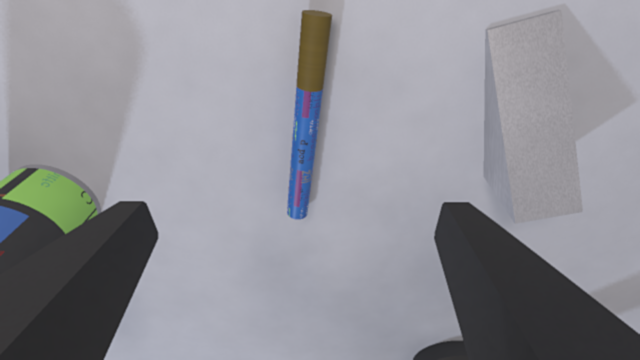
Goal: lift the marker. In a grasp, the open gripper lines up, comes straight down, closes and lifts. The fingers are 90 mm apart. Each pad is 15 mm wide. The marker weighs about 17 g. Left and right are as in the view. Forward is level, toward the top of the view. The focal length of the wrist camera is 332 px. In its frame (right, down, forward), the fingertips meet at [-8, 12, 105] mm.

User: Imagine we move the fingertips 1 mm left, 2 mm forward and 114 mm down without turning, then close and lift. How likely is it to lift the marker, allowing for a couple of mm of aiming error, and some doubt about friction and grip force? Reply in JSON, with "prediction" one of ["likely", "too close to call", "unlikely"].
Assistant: {"prediction": "too close to call"}

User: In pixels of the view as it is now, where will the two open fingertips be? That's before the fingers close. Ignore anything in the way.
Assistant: [232, 85] and [384, 85]
